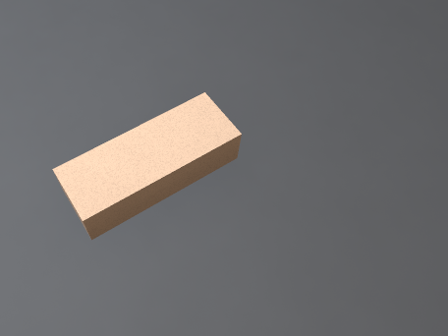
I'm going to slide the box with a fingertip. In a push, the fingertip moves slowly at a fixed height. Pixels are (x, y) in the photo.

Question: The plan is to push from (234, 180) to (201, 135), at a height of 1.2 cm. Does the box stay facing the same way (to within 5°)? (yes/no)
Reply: no
